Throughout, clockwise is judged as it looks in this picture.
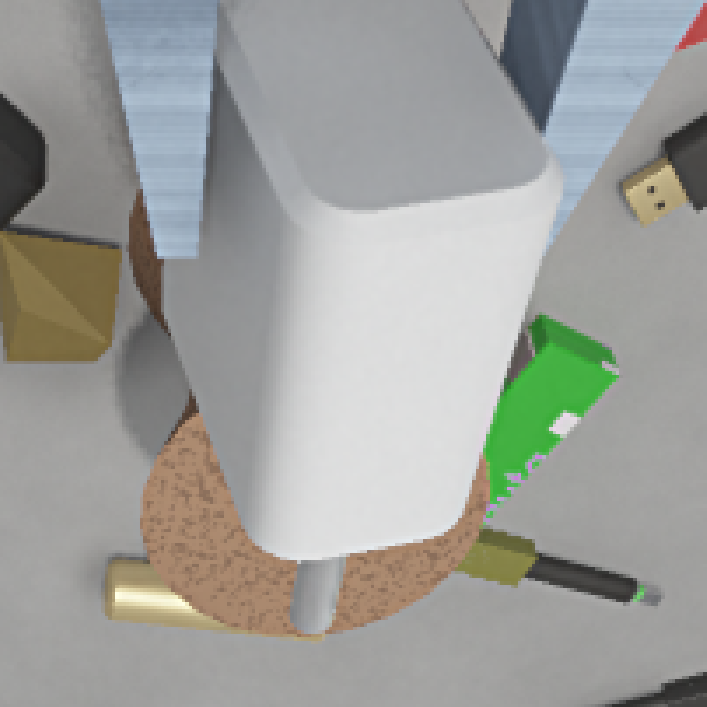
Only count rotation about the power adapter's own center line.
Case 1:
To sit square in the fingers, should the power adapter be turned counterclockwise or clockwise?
Clockwise
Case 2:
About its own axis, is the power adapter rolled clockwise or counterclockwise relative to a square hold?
Counterclockwise
